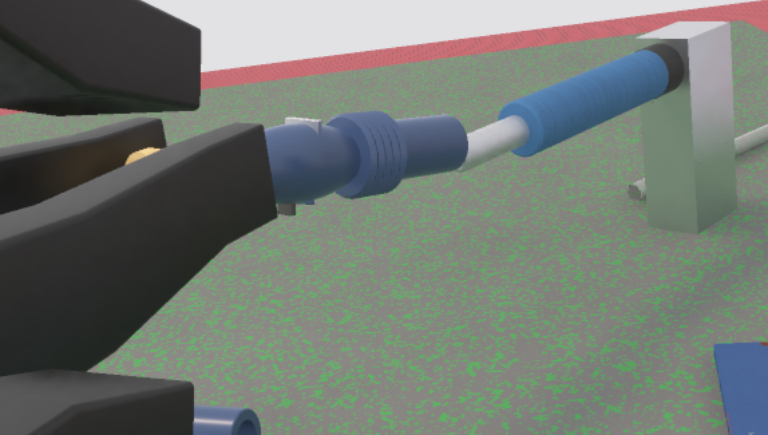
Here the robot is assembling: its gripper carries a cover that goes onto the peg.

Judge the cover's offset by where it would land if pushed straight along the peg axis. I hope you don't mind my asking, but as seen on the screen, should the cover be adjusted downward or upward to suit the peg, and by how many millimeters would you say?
Downward, 4 mm

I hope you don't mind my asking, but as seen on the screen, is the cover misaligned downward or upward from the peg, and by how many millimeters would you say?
Upward, 4 mm

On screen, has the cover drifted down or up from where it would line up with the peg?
Up

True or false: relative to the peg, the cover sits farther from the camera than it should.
False

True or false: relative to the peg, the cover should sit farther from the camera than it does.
True

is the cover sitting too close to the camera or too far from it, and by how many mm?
too close to the camera, 2 mm

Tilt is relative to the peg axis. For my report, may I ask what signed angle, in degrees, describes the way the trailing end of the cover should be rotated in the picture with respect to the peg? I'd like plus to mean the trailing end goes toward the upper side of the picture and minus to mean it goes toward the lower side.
-10.0°

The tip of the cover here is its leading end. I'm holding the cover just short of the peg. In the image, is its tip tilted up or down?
Down

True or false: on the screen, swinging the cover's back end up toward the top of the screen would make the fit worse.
True

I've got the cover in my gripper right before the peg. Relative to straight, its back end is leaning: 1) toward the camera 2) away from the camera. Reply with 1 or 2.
1

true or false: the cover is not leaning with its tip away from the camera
false
